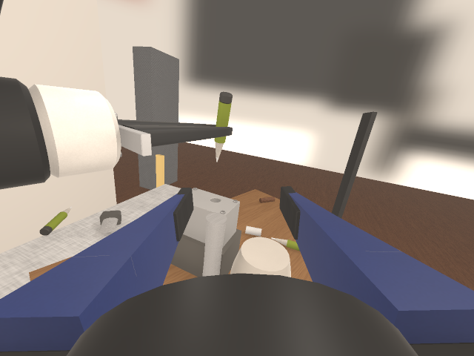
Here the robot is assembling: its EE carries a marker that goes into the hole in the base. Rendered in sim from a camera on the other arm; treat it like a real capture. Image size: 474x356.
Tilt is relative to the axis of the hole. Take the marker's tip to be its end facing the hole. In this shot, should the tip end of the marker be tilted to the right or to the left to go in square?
It should be tilted to the right.

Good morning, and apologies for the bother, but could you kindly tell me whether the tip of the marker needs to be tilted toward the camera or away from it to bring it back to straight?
Toward

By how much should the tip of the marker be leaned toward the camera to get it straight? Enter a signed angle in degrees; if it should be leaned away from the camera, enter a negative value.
18°

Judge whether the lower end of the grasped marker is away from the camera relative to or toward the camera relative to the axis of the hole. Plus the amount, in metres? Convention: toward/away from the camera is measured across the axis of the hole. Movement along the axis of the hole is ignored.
Can't tell exactly from this view: probably between 0.0120 m toward and 0.0020 m away. I'd look again from closer, or from another side.

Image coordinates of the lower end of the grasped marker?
(216, 161)

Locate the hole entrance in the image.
(215, 199)

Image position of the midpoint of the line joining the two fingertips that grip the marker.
(224, 129)

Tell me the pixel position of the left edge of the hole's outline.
(210, 199)

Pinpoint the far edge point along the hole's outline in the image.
(215, 197)

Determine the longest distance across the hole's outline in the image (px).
10

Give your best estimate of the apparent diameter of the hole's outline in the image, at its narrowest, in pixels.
4

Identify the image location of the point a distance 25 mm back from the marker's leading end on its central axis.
(219, 145)

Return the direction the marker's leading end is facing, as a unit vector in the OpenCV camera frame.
[-0.18, 0.78, 0.60]

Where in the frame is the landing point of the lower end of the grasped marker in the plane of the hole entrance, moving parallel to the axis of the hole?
(213, 200)
